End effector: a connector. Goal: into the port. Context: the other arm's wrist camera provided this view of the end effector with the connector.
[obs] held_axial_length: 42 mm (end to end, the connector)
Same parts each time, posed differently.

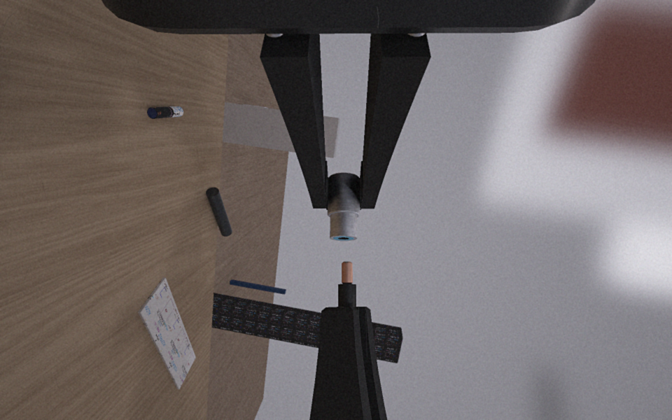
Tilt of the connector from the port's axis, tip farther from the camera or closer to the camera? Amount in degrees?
1° closer
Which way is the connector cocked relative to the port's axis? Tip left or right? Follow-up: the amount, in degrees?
0°
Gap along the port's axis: 12.0 mm

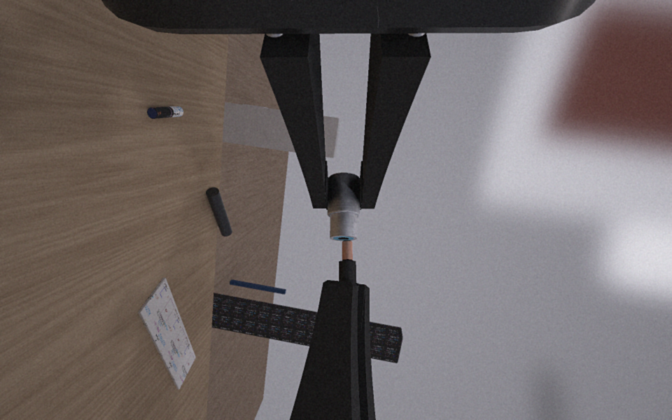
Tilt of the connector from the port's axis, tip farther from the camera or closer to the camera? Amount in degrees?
1° farther
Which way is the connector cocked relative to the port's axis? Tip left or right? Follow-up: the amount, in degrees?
1° left
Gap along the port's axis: 0.2 mm

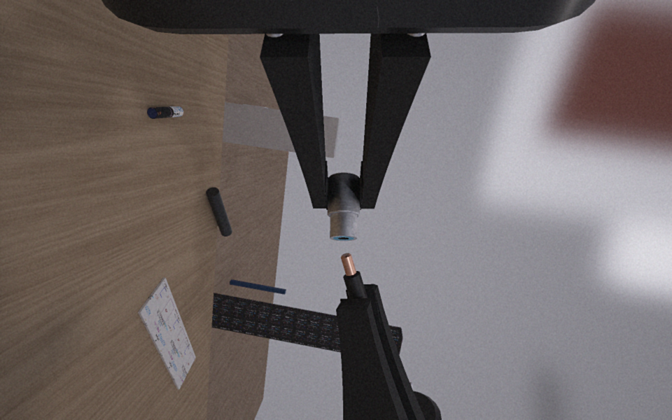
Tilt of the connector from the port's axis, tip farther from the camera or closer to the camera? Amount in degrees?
27° closer
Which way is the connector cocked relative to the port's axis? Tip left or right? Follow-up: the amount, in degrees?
17° left
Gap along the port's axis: 8.8 mm
